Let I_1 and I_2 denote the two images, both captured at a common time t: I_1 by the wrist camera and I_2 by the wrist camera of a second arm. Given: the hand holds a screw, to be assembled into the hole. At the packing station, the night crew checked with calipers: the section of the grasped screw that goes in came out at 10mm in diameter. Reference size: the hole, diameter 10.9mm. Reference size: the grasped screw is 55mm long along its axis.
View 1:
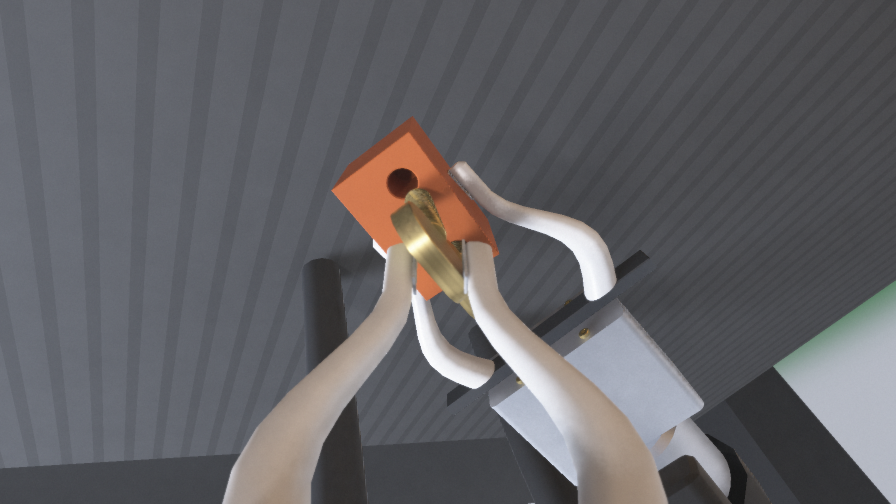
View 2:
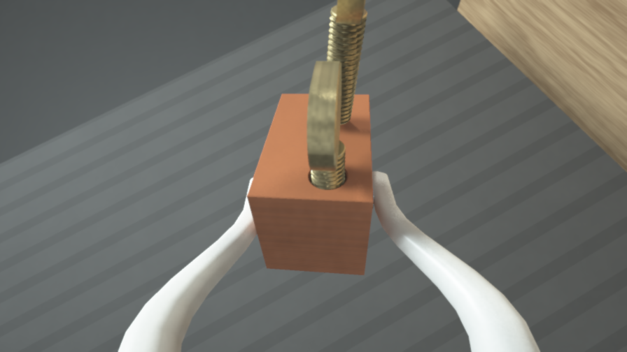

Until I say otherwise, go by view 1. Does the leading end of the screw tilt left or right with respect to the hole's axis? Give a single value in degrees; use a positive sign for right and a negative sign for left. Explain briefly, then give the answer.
Leading end at (418, 201)
50 mm back along its center line: (437, 260)
If it were straight, that would be at (414, 261)
The difference has a component of 23.0 px right
At about 3.9 px/mm, that's 23.0 / 3.9 = 5.9 mm
Its rear end leans asin(5.9 / 50) = 7° that way, so its leading end points left
=> -7

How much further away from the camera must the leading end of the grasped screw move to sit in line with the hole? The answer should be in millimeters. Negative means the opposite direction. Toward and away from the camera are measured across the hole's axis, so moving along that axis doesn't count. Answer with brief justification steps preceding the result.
View 1: leading end at (418, 201), hole at (402, 183)
View 2: leading end at (336, 117), hole at (334, 111)
Let g be the gap along the axis, d the offset away from view 1's camera, and s the offset to the right in view 1
s ≈ 6.1 mm
In view 1 it looks 4.9 mm out along the axis: 0.28 g + 0.96 d - 0.06 s = 4.9
In view 2 it looks -1.7 mm out along the axis: 0.85 g - 0.36 d - 0.39 s = -1.7
Solving: g = 2.8 mm, d = 4.7 mm
=> -4.7
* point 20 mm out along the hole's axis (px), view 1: (399, 200)
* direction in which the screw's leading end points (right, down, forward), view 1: [-0.16, -0.42, 0.90]
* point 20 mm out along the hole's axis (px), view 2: (334, 58)
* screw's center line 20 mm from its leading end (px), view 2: (342, 62)
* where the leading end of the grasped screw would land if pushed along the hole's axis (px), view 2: (336, 123)
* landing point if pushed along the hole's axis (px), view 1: (418, 198)
